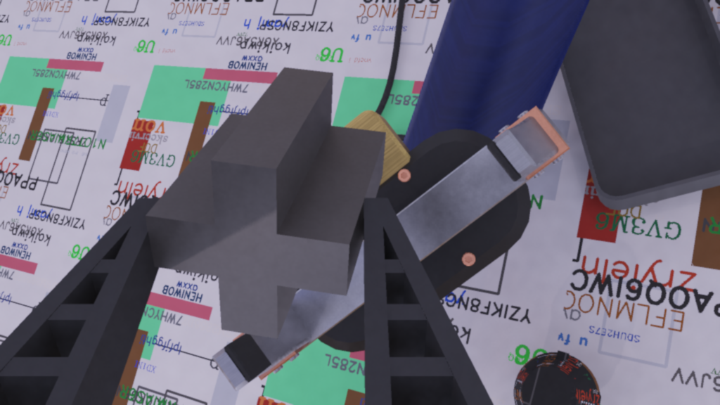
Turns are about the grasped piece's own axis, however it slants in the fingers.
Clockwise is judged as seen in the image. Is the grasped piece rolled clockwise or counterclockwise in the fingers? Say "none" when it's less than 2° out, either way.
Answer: Clockwise

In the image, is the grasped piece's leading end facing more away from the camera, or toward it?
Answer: Away
